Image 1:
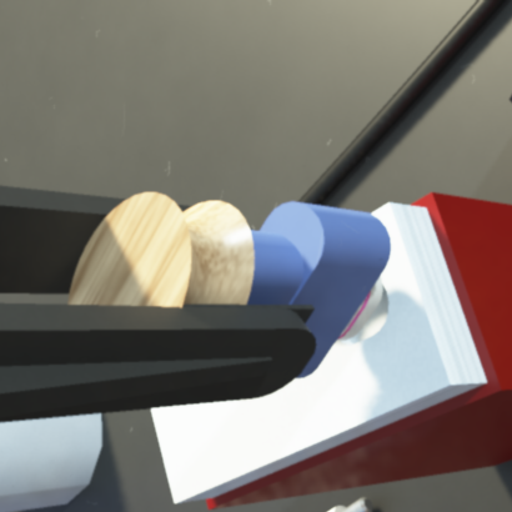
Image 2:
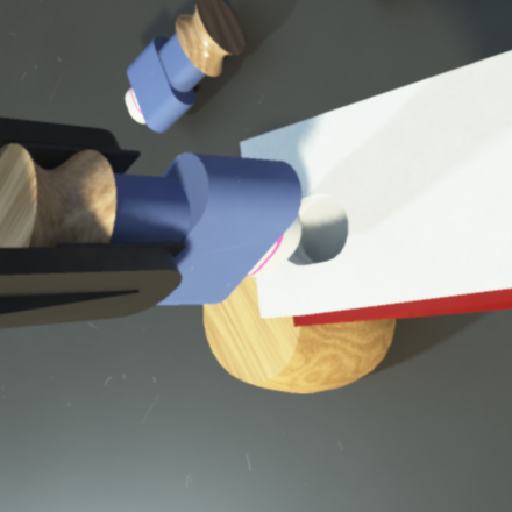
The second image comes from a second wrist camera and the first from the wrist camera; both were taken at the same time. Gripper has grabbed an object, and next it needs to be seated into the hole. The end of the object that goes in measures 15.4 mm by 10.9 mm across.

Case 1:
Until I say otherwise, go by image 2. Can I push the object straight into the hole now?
Not yet. Swing the object's tail end 6° toward the viewer, pivoting on its tip. Turn it 29° clockwise, as seen from its tail end. Move the object 1 mm toward the top of the picture and 4 mm toward the viewer. Then slide it straight in.
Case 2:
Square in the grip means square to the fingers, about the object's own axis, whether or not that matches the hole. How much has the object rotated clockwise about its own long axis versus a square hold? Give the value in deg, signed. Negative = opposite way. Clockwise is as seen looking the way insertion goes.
-4
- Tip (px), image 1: (349, 298)
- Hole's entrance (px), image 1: (352, 309)
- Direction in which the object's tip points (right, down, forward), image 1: [0.66, 0.01, 0.75]
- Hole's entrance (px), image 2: (311, 230)
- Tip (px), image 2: (273, 236)
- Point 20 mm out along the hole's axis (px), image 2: (225, 230)
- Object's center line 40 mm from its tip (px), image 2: (68, 229)
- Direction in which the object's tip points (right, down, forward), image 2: [0.86, 0.03, 0.51]
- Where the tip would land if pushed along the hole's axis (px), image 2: (293, 235)
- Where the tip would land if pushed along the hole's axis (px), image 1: (368, 298)
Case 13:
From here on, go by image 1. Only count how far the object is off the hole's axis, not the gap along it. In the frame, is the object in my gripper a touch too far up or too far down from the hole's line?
up
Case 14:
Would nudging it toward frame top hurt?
Yes
